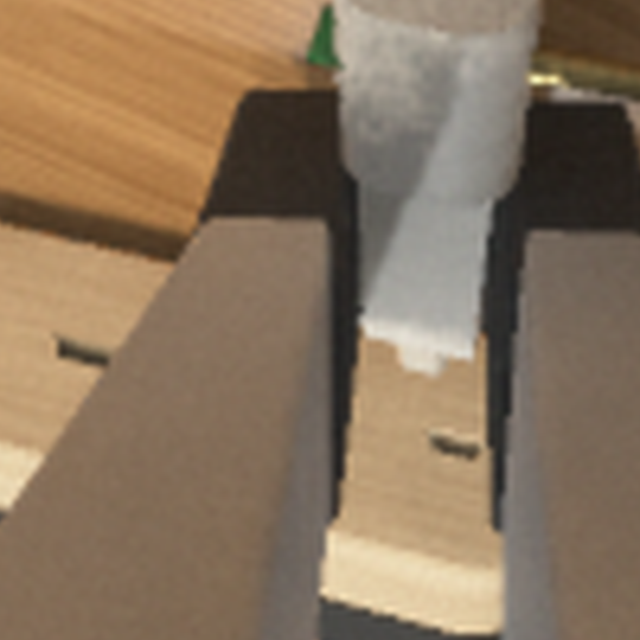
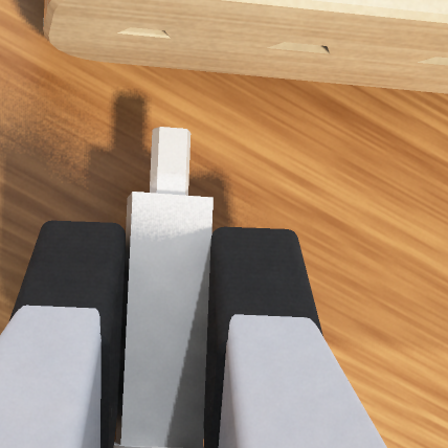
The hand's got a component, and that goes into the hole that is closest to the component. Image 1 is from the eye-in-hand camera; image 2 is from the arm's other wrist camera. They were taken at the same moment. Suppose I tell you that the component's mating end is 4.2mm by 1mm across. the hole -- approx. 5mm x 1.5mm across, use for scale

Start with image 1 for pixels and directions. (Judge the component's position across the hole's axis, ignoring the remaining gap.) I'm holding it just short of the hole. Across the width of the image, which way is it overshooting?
To the left.

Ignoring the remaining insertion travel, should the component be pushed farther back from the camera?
No.

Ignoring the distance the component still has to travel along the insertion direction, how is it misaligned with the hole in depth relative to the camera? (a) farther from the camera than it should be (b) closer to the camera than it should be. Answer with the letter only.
a

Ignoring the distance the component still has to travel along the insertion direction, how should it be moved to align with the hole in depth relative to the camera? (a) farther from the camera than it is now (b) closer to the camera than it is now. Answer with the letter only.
b
